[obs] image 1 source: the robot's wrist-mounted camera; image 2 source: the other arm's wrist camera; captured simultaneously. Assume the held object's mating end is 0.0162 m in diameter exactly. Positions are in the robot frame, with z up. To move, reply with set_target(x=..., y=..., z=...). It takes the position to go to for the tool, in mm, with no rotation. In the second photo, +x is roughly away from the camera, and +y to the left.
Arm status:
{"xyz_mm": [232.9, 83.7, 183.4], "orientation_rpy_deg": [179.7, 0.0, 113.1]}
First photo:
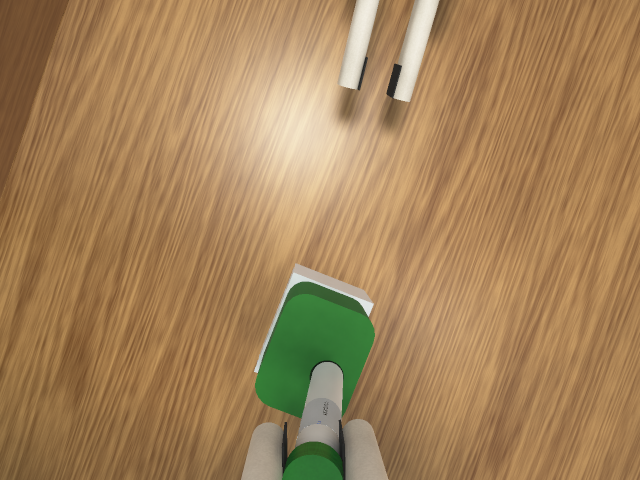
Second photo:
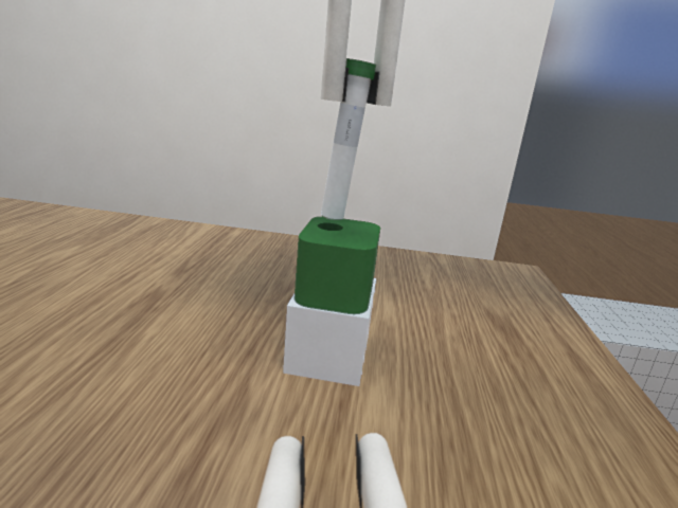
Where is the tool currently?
[232.9, 83.7, 183.4]
